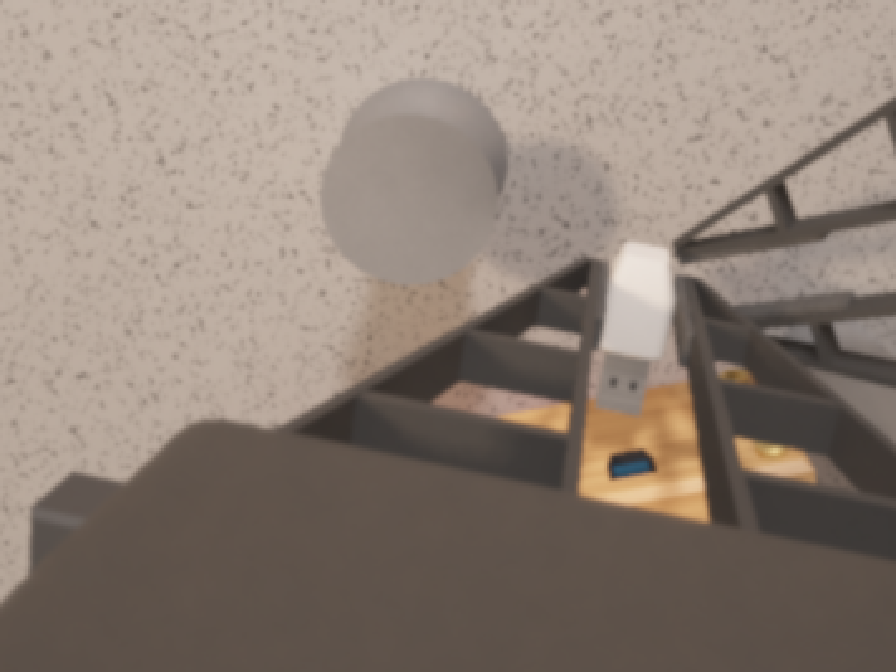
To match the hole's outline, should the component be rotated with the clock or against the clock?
against
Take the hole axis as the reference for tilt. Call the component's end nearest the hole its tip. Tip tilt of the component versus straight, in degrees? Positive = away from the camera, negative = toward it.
-3°
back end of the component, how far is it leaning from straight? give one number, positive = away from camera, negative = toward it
+3°
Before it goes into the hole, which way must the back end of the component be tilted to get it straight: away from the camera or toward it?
The back end must be tilted 3° toward the camera.
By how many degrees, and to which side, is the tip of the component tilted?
19° to the left
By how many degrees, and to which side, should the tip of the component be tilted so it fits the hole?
19° to the right
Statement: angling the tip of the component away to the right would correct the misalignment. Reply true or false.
true
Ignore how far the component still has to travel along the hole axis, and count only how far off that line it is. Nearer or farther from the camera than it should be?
farther
